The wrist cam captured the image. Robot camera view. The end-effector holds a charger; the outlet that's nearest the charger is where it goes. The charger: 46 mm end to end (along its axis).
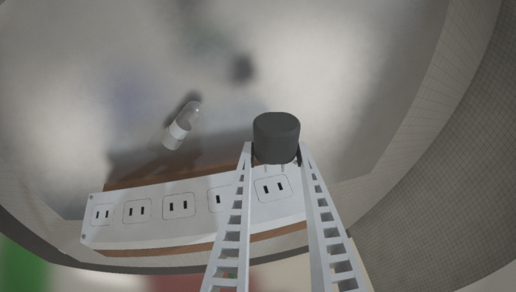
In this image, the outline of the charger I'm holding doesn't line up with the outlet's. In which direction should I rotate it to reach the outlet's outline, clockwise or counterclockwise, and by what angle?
Counterclockwise, 14.1°.

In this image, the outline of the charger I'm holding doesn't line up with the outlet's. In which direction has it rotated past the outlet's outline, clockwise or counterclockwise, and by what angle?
Clockwise, 14.1°.
